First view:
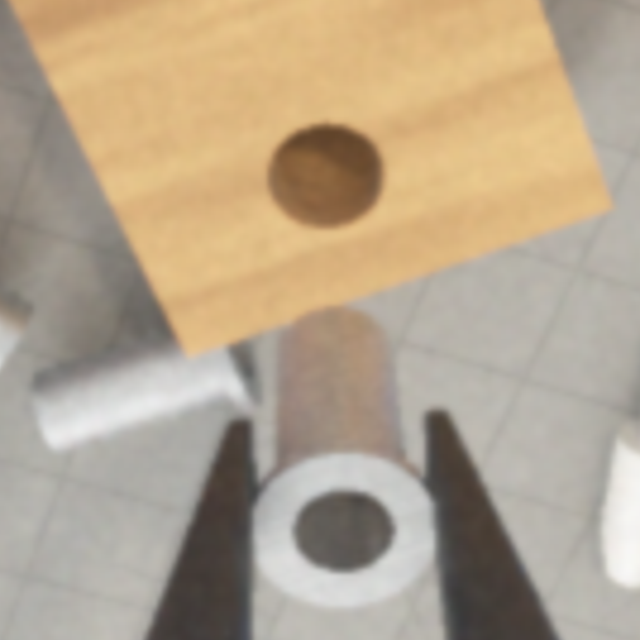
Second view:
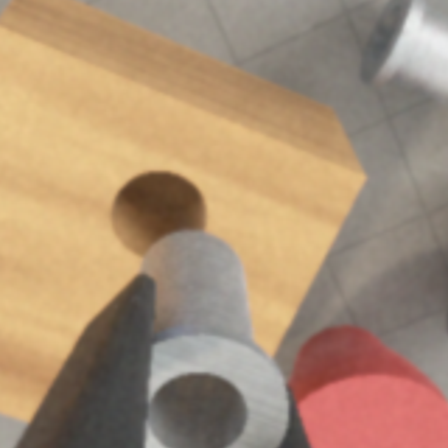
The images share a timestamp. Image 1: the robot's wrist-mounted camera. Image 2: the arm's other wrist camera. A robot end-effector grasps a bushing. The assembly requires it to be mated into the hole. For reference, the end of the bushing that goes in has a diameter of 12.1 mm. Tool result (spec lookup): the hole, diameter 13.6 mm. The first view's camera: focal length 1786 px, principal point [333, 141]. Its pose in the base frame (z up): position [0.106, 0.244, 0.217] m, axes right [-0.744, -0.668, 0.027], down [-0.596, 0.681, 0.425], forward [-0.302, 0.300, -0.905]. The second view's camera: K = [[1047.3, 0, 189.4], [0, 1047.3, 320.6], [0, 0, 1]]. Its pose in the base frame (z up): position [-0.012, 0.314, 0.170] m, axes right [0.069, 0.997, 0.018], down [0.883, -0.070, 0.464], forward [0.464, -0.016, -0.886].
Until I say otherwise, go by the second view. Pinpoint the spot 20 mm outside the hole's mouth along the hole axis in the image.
[158, 277]
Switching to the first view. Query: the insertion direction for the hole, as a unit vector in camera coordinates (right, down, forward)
[-0.03, -0.42, 0.90]
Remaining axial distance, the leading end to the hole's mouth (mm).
30 mm
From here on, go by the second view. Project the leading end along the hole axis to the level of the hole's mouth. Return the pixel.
[187, 187]
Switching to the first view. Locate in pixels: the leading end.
[334, 357]
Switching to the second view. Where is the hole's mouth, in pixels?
[159, 216]
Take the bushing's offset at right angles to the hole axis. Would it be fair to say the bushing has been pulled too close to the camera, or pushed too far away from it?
pulled
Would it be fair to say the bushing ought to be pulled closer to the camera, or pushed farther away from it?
pushed
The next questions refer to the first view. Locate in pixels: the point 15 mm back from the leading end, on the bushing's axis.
[339, 443]
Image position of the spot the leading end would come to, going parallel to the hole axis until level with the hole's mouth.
[327, 221]
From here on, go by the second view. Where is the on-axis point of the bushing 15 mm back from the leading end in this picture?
[194, 343]
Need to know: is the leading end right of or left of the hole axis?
Right
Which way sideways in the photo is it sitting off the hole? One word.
right
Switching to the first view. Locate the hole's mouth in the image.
[326, 176]
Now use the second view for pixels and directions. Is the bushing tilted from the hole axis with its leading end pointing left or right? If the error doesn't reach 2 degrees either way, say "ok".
ok
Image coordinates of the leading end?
[191, 279]
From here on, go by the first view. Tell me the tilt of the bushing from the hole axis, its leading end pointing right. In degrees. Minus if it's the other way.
0
